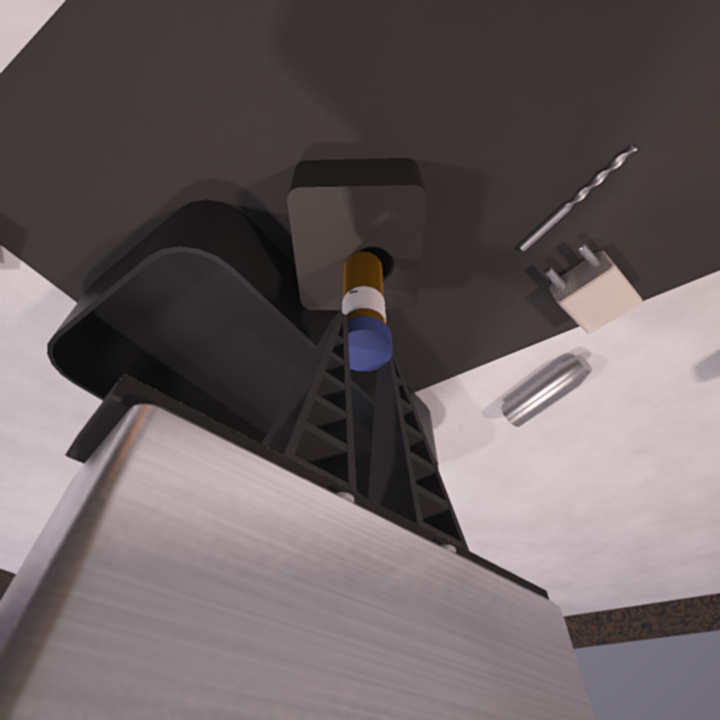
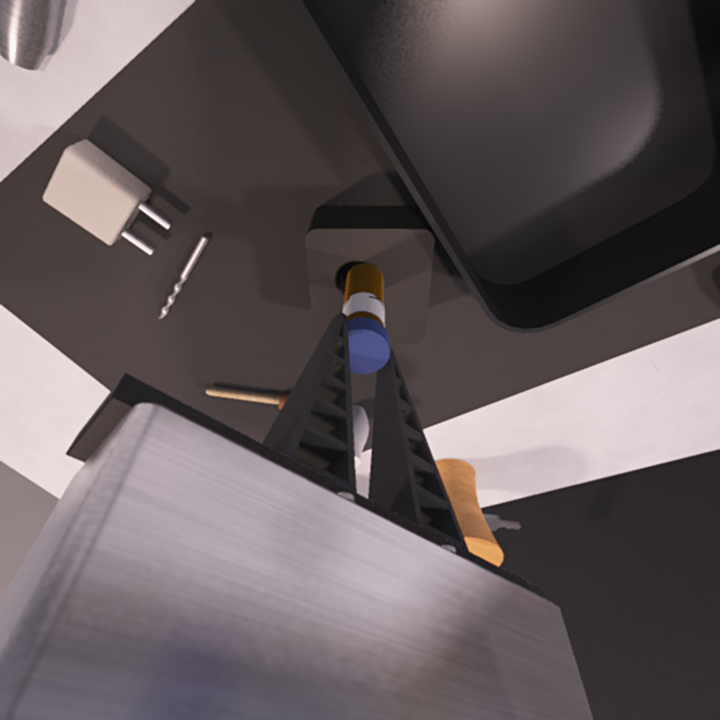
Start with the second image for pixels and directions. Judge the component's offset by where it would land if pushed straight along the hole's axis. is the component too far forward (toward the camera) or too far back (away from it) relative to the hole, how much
too far forward, 1 mm
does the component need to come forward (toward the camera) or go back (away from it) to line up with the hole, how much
back, 1 mm
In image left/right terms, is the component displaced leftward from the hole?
No
